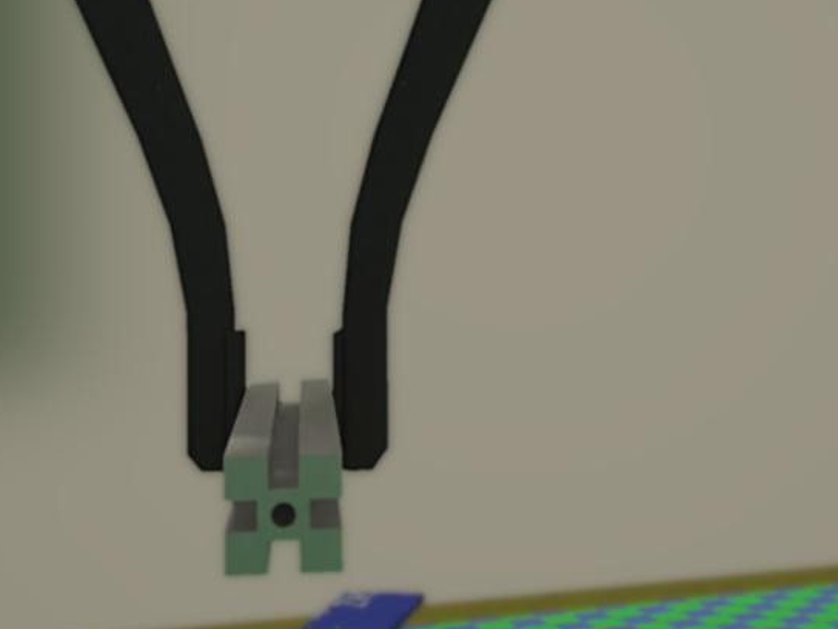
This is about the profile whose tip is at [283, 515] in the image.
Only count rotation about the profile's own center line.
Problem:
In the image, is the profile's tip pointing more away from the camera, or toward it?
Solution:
toward

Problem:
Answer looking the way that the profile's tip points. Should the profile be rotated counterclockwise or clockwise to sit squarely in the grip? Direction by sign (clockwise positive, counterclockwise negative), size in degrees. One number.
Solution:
0
